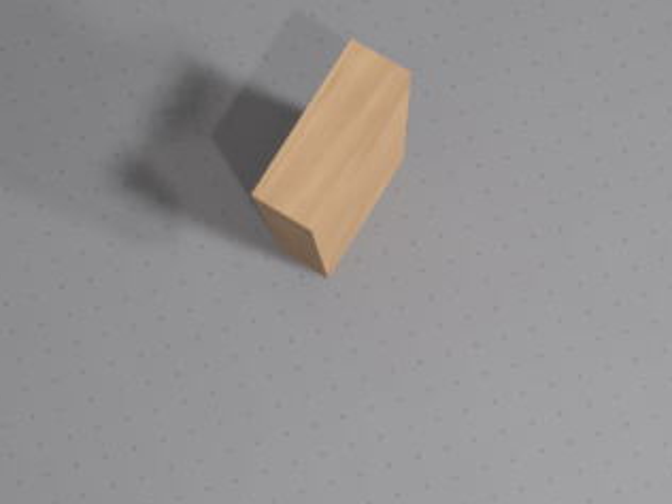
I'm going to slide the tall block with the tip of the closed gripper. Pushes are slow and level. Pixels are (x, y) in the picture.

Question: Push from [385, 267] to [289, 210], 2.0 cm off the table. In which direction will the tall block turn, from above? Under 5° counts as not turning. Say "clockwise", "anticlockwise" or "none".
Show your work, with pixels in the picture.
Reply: In the picture, it goes mostly left.
The center of mass is at [338, 174]. Projected to the push's height, it's at [340, 189].
The push's line passes below the center of mass.
Pushing left, below the center of mass, turns it clockwise.
Answer: clockwise
